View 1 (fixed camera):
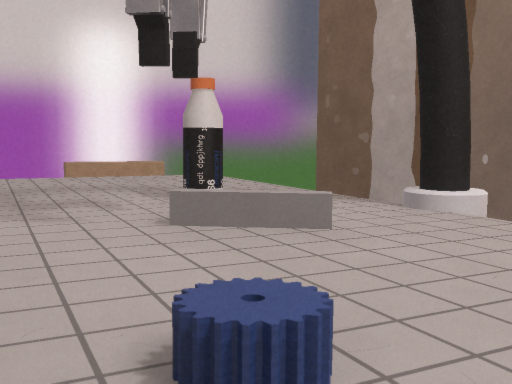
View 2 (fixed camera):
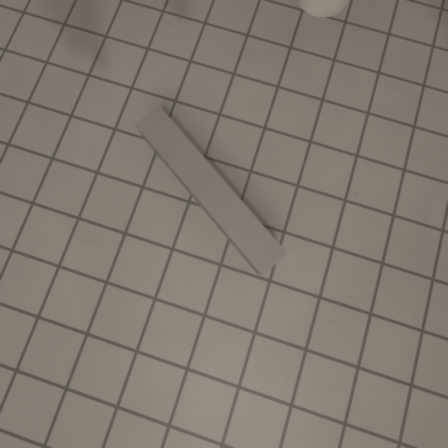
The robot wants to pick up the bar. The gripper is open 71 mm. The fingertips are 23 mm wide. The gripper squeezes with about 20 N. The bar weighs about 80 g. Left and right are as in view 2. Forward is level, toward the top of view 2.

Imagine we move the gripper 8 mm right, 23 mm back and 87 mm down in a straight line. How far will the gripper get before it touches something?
All the way
